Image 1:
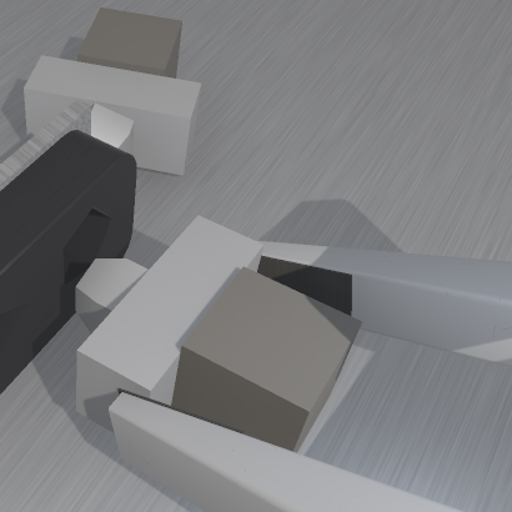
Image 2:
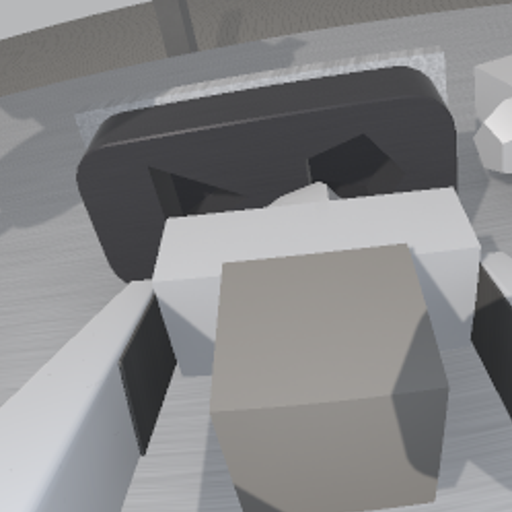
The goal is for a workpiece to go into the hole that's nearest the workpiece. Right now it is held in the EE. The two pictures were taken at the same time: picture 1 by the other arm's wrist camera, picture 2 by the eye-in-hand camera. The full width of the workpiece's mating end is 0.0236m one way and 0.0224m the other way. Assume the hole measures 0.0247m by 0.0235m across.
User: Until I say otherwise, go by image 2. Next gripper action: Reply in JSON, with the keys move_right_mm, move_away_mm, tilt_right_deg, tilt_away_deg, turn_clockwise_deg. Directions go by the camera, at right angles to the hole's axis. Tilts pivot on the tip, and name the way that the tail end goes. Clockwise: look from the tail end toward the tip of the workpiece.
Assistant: {"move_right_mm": 10.7, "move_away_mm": -1.1, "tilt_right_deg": -1, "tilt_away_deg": 1, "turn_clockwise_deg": -3}
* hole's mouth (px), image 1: (85, 244)
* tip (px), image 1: (89, 284)
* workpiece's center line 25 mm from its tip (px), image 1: (168, 324)
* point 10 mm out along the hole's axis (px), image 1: (115, 260)
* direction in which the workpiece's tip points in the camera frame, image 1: [-0.83, -0.44, 0.34]
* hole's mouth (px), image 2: (352, 180)
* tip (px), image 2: (311, 211)
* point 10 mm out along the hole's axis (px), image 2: (357, 204)
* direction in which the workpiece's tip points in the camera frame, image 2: [-0.02, -0.53, 0.85]
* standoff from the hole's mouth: 8.9 mm
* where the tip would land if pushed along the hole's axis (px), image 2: (309, 190)
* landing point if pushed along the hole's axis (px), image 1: (63, 269)
